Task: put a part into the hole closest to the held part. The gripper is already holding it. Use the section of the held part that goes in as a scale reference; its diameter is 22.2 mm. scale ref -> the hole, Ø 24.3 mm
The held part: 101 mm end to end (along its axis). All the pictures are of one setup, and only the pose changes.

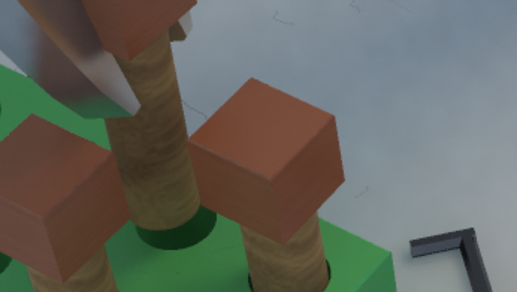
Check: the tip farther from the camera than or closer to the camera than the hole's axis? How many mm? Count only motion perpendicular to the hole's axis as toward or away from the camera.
farther, 1.8 mm
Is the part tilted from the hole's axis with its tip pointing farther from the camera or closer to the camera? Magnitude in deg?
closer, 2°
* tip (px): (163, 208)
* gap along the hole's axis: 4.2 mm

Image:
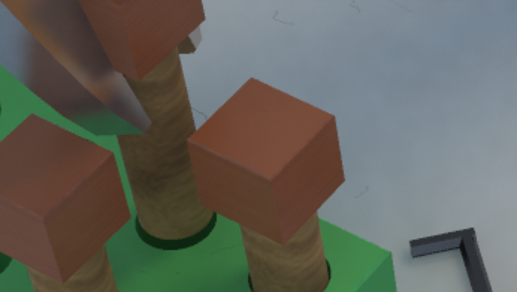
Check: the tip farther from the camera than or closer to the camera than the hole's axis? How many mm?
farther, 0.9 mm
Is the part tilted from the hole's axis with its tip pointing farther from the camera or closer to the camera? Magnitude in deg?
0°
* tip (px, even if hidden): (177, 216)
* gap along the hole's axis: 0.4 mm

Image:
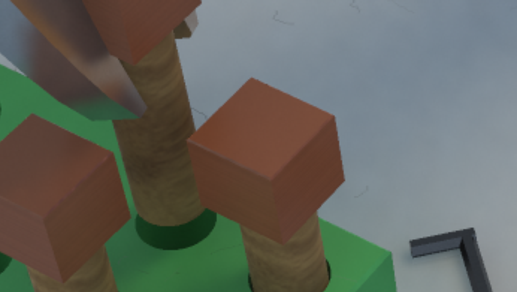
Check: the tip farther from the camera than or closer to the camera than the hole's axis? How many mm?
farther, 0.8 mm
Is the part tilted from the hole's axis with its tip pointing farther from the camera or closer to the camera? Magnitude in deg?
0°
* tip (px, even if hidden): (173, 203)
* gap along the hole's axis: 6.4 mm

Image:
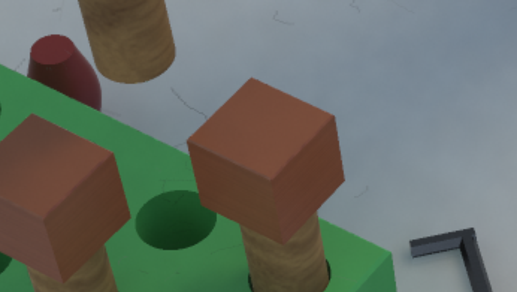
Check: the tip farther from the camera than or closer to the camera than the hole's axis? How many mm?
0.0 mm
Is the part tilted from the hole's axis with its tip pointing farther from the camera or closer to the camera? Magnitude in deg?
0°
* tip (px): (136, 60)
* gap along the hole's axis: 65.0 mm

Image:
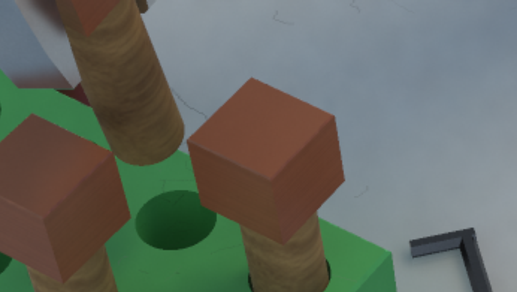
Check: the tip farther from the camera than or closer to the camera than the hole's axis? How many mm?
farther, 6.6 mm
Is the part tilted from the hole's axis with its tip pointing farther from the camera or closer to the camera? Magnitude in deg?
farther, 9°
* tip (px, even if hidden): (148, 137)
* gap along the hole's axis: 29.0 mm

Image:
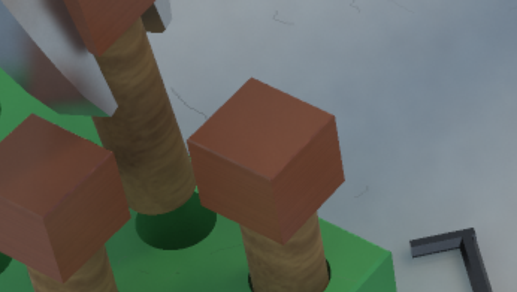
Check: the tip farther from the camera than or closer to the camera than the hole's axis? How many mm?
farther, 3.8 mm
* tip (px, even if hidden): (161, 190)
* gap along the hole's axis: 9.4 mm

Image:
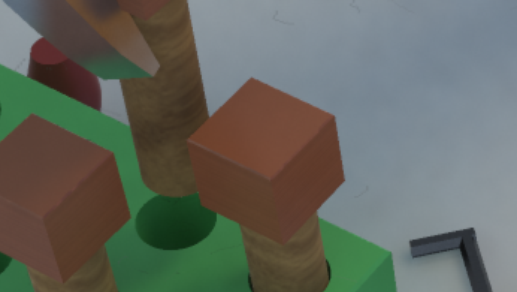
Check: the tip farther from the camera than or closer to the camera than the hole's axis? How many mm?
closer, 3.4 mm
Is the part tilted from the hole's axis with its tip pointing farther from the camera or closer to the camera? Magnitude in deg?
closer, 2°
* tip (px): (180, 174)
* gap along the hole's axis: 21.5 mm

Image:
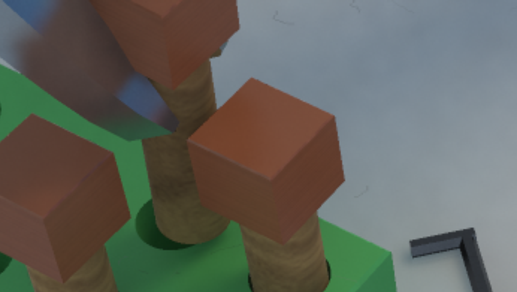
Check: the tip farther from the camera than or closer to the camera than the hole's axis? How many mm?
closer, 3.8 mm
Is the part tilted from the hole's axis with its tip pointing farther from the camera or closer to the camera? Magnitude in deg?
farther, 2°
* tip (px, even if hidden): (194, 220)
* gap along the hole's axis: 2.2 mm
